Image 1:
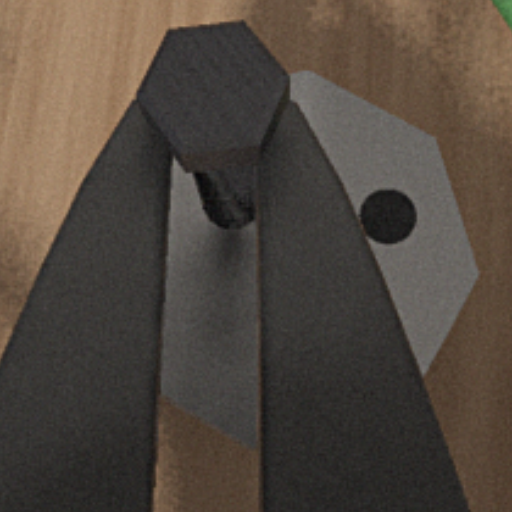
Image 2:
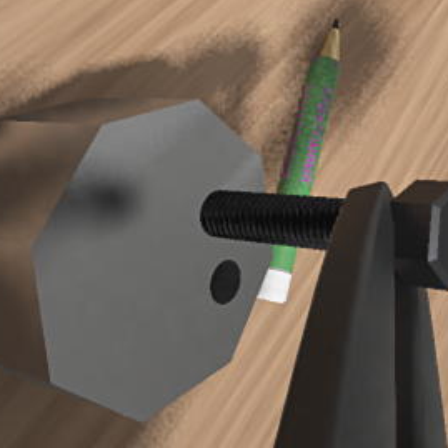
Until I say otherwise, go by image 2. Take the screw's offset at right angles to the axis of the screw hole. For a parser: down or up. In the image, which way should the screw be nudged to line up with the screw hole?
down
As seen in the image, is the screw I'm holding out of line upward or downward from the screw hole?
upward
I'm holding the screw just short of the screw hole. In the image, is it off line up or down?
up
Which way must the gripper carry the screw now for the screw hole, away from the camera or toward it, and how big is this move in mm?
Away from the camera, 23.6 mm.
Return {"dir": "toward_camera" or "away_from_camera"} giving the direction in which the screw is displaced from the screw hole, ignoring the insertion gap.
{"dir": "toward_camera"}
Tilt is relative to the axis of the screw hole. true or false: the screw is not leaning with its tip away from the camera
false
